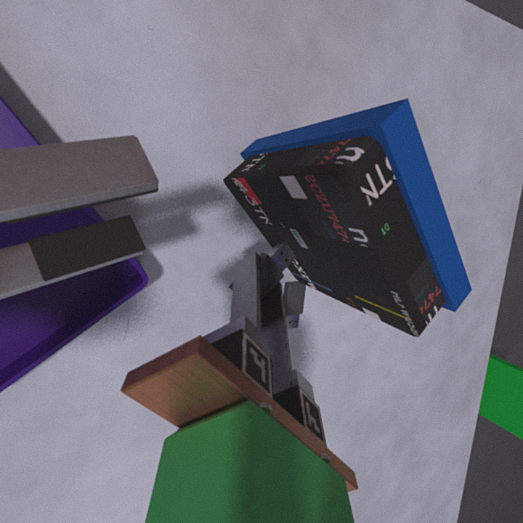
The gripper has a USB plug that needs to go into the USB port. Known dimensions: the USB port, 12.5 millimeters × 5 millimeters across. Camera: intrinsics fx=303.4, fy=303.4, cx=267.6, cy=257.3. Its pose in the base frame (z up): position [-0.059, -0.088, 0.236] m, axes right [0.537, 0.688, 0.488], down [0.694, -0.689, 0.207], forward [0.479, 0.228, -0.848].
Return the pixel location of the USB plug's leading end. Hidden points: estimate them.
(289, 248)

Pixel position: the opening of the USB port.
(298, 238)

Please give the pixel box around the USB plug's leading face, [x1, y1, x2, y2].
[281, 239, 296, 257]

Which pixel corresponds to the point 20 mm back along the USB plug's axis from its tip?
(263, 274)

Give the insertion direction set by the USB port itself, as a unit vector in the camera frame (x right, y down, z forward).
[0.69, -0.69, 0.23]

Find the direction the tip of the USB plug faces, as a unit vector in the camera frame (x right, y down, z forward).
[0.69, -0.69, 0.23]

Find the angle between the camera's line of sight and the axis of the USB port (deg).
70.2°

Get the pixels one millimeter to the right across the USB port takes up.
1.8

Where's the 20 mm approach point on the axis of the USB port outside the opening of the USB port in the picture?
(273, 264)

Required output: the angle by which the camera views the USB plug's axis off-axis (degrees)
72.8°

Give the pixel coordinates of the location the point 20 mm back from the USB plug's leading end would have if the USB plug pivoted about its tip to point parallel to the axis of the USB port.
(263, 274)

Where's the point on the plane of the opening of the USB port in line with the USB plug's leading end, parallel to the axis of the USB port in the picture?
(298, 238)

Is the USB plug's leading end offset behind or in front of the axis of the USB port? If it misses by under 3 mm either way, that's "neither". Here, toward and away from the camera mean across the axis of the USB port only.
neither

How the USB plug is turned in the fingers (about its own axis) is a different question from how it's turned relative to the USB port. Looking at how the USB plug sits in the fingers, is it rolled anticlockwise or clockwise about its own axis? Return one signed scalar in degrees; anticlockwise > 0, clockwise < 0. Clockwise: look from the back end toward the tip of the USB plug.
0.0

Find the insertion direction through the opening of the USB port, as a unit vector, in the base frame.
[0.00, 1.00, 0.00]

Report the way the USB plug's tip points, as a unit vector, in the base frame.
[0.00, 1.00, 0.00]

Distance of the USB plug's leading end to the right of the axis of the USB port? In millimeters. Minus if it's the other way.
0

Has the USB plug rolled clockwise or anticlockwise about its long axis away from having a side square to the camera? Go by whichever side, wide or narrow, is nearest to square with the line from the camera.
Clockwise
